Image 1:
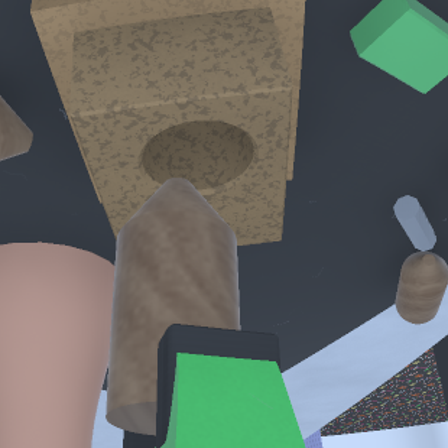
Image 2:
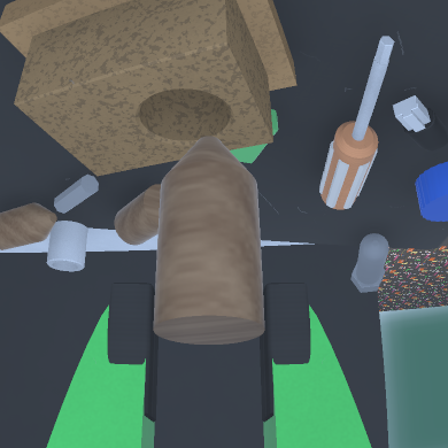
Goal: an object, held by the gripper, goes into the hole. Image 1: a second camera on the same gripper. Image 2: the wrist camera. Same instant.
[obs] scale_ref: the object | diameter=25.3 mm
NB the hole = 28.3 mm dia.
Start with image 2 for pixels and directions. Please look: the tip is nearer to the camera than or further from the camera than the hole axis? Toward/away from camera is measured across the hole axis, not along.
nearer

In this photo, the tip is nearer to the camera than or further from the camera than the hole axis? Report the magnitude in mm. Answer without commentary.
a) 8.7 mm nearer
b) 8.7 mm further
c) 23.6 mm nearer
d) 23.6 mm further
a

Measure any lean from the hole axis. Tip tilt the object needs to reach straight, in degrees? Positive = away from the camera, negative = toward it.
-5°
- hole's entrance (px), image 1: (198, 161)
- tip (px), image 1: (177, 186)
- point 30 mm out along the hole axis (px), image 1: (211, 266)
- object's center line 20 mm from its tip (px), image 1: (176, 263)
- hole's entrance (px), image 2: (184, 119)
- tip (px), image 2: (209, 142)
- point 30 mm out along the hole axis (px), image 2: (182, 208)
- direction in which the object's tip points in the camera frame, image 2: [0.00, -0.86, 0.50]
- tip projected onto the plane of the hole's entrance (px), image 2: (208, 102)
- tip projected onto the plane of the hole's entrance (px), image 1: (172, 138)
